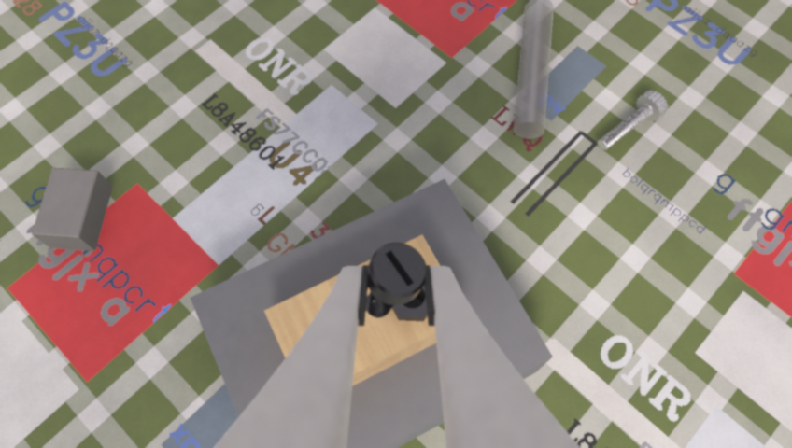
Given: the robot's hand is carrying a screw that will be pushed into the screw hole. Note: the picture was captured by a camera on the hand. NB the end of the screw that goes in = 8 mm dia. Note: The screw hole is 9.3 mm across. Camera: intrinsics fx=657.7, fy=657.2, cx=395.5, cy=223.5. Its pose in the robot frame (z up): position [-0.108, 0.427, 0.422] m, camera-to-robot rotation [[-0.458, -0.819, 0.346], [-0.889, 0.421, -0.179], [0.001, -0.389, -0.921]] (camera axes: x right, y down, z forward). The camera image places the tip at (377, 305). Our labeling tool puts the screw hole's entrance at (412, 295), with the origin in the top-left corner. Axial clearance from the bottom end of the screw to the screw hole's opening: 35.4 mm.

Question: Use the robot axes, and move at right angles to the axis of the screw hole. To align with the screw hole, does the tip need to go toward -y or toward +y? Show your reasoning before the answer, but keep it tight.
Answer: Move to the right ≈ 11.2 mm, along [-0.46, -0.89, 0.00]
Move away from the viewer ≈ 13.8 mm, along [0.89, -0.46, 0.00]
y: 11.2 × -0.89 + 13.8 × -0.46 = -16.3 mm
So: -y
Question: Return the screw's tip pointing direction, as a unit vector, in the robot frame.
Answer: [0.05, 0.20, -0.98]
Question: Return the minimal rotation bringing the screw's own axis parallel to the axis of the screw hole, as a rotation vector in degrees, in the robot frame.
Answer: [-12, 3, 0]
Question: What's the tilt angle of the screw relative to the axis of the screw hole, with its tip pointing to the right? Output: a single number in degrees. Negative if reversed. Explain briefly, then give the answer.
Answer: Tip at (377, 305)
30 mm back along its center line: (398, 269)
If it were straight, that would be at (374, 273)
The difference has a component of 23.7 px to the right
At about 3.91 px/mm, that's 23.7 / 3.91 = 6.1 mm
Its rear end leans asin(6.1 / 30) = 12° that way, so its tip points to the left
So: -12
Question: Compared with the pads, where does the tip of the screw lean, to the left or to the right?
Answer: Left
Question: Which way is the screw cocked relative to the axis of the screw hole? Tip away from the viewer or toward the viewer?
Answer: Toward
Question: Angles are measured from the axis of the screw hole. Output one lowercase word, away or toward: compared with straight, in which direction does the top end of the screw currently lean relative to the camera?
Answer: away
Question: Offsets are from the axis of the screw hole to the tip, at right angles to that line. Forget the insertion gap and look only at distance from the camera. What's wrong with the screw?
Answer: Too close to the camera.
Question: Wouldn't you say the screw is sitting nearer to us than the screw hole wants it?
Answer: Yes
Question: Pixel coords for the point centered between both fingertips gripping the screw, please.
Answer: (396, 272)
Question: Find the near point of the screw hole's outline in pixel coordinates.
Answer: (412, 308)
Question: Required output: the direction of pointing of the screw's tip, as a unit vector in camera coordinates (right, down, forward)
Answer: [-0.20, 0.42, 0.88]
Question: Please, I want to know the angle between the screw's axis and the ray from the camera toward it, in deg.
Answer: 21 degrees
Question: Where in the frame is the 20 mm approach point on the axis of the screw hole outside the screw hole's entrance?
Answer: (413, 278)
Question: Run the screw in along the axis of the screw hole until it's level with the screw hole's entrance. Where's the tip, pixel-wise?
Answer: (380, 333)
